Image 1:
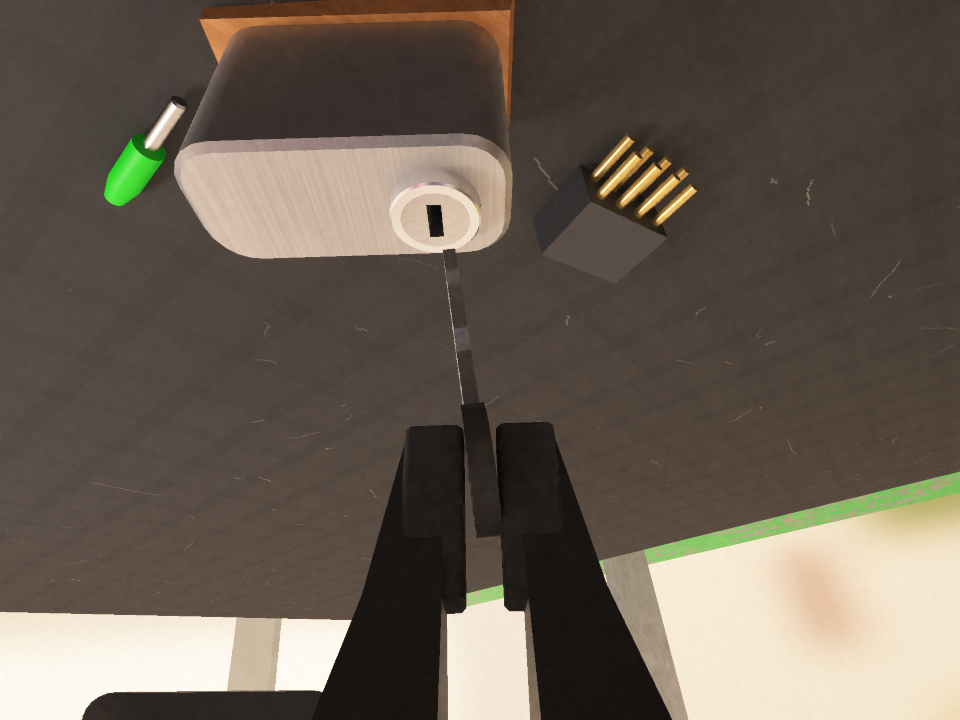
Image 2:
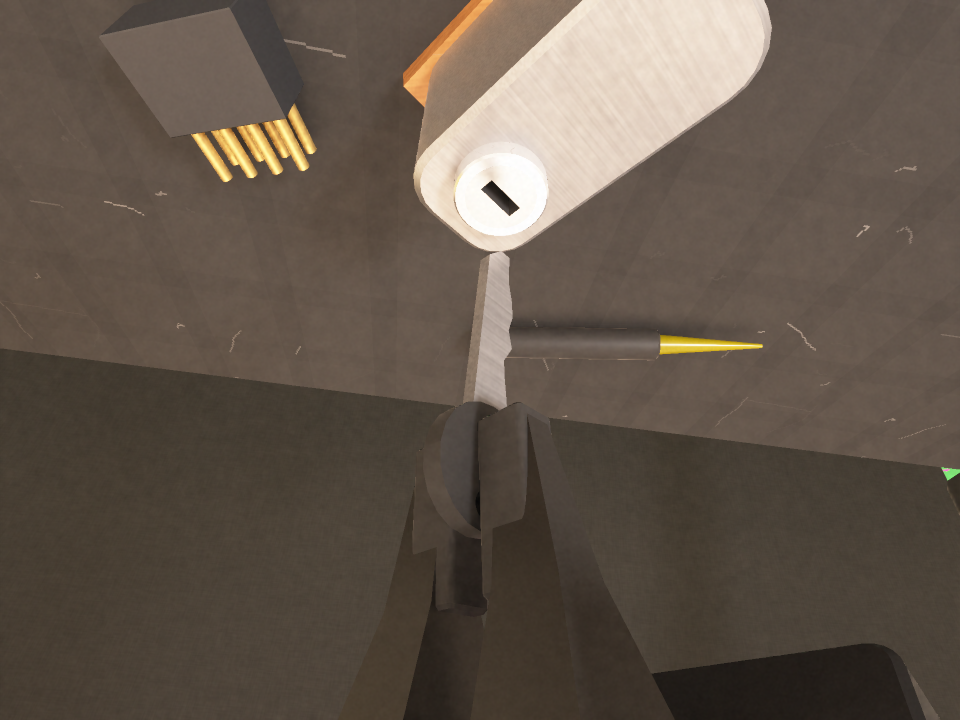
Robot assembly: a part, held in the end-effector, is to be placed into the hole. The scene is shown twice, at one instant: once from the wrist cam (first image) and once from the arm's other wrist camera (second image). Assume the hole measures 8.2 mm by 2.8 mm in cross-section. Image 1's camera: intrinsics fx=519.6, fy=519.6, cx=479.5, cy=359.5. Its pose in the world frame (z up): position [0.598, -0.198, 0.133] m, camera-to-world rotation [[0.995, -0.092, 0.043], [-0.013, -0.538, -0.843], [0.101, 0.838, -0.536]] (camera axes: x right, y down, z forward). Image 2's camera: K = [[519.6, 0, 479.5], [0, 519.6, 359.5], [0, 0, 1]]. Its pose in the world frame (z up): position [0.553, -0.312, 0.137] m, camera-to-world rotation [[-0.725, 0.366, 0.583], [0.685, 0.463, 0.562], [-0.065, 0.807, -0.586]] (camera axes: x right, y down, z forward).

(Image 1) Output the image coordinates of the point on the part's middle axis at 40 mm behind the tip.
[479, 465]
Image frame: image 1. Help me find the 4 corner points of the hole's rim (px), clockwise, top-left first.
[426, 205], [441, 204], [444, 236], [430, 236]
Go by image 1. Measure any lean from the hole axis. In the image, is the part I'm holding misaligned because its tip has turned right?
No
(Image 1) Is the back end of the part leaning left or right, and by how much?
Right, 6°
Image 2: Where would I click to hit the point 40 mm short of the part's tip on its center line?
[481, 464]
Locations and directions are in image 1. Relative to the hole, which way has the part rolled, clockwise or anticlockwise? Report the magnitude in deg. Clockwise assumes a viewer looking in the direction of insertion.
0°
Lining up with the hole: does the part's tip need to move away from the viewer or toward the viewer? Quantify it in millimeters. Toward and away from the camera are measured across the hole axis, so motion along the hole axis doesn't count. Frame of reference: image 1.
away, 3.4 mm
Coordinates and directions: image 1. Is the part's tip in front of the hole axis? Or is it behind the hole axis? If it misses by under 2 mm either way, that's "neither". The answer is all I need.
in front
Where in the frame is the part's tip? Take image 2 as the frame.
[500, 257]
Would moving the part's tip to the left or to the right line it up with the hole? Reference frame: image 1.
left
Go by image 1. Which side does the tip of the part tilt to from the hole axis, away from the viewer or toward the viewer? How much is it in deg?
0°
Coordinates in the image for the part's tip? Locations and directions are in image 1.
[449, 253]
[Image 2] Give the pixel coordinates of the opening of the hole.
[500, 198]
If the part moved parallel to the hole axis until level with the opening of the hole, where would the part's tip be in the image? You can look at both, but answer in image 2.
[500, 217]
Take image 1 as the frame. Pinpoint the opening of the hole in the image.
[435, 221]
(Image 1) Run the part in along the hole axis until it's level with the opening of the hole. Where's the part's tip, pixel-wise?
[449, 208]
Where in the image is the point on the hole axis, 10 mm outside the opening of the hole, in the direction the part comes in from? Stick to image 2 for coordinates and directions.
[501, 231]
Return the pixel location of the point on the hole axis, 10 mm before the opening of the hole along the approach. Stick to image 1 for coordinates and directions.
[434, 259]
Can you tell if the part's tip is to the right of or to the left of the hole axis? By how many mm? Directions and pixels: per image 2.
left, 0.2 mm
